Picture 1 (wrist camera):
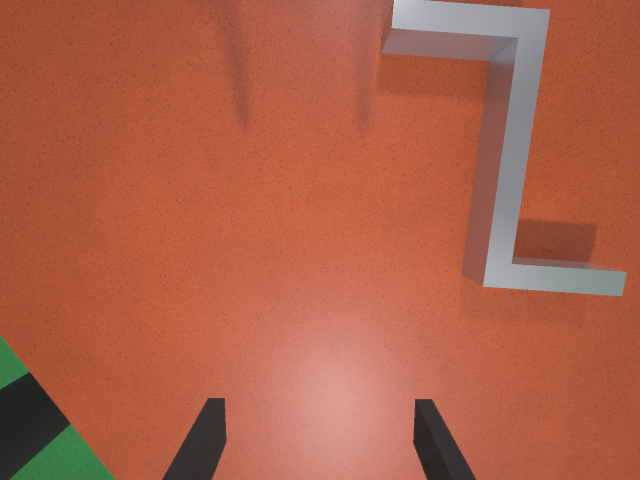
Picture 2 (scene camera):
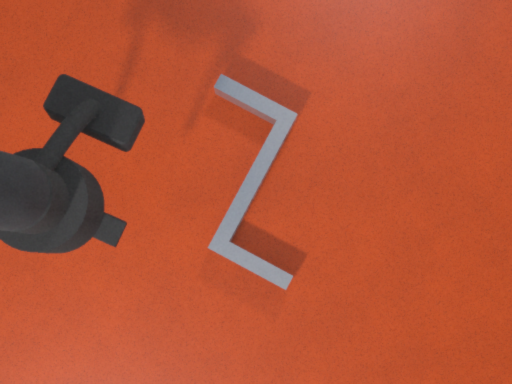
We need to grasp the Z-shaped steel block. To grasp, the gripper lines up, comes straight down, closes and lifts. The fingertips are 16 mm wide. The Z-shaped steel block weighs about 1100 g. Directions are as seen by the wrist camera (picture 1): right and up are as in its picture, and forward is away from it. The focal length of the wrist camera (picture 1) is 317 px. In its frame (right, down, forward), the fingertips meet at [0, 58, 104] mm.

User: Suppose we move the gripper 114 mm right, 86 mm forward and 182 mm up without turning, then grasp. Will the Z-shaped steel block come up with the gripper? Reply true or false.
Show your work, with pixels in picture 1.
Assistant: Open fingertips: [460, 33] and [562, 34]
Their height above the table: 19 mm
Way in: a finger hits the Z-shaped steel block at [467, 10].
Answer: false

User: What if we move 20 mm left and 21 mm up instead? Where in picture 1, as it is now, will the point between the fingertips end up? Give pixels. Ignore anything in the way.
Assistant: [257, 353]

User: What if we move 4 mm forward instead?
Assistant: [319, 410]

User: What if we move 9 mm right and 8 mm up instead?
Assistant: [348, 393]

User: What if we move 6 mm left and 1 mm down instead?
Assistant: [300, 420]

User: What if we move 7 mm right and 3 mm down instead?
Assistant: [342, 427]

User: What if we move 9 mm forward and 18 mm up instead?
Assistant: [319, 352]

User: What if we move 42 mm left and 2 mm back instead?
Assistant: [190, 421]
